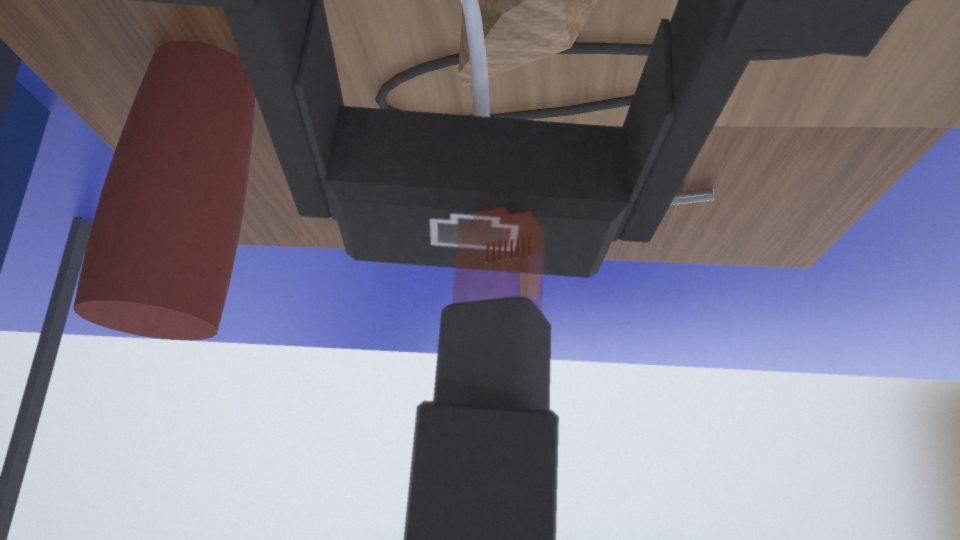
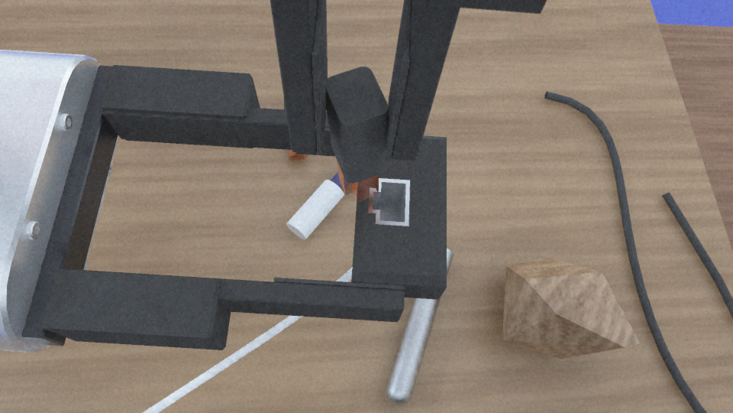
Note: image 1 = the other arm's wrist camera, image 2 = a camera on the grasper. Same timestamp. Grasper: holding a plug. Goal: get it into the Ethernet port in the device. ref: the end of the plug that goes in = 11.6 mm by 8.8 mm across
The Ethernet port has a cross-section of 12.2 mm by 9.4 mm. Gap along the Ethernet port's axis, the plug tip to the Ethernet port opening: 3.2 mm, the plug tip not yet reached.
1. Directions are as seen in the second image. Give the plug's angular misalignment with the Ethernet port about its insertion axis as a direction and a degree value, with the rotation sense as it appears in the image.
anticlockwise 24 deg
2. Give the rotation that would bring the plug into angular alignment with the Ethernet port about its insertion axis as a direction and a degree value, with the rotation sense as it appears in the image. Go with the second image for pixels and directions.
clockwise 24 deg
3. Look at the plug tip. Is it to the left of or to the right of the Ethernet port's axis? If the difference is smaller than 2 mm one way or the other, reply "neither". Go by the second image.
left
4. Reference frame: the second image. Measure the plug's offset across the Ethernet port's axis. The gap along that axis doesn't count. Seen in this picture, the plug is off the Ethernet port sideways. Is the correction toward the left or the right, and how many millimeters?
Toward the right, 10.1 mm
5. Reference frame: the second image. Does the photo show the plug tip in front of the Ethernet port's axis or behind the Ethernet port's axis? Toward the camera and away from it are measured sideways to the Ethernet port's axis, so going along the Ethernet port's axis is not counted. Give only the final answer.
behind
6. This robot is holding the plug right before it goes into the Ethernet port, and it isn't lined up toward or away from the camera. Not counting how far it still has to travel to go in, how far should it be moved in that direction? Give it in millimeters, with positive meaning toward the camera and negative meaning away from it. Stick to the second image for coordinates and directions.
+3.5 mm
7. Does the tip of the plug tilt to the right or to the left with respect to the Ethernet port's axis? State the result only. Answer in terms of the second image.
right
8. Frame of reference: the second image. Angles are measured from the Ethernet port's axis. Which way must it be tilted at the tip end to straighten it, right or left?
left
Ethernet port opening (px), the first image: [473, 235]
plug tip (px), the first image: [501, 226]
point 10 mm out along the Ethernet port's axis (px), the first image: [469, 289]
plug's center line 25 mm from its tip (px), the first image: [493, 381]
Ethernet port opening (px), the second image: [392, 201]
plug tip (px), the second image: [360, 181]
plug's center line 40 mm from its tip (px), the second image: [356, 103]
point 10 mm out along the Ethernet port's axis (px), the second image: [395, 187]
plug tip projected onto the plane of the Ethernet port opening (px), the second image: [360, 186]
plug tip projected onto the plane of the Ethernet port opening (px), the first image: [502, 208]
